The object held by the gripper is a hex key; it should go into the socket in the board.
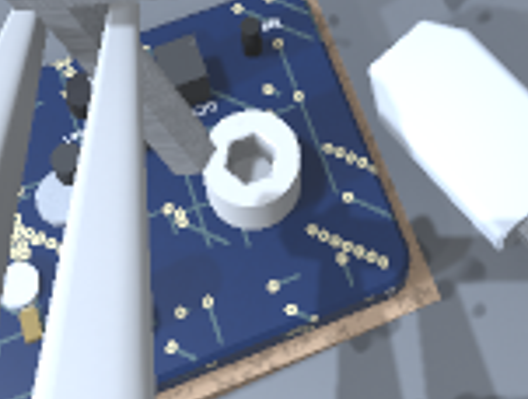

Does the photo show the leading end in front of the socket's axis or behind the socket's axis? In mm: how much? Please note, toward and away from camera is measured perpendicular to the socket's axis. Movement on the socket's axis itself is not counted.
7.0 mm in front
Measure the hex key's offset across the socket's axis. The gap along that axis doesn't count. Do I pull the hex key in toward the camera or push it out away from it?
Push it out away from the camera, 7.0 mm.
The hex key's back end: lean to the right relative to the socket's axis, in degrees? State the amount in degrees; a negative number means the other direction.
-11
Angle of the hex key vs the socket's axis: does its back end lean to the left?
yes
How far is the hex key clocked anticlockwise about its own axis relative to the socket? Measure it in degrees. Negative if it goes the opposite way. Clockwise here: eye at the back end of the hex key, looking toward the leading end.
-21
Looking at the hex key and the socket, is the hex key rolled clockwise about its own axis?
yes
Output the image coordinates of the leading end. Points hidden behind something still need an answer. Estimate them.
(191, 151)
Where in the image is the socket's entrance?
(250, 157)
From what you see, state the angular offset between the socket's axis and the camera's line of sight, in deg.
21
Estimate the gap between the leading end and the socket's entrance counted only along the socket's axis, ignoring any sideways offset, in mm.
23.3
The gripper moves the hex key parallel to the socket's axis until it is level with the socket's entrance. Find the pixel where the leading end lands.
(204, 217)
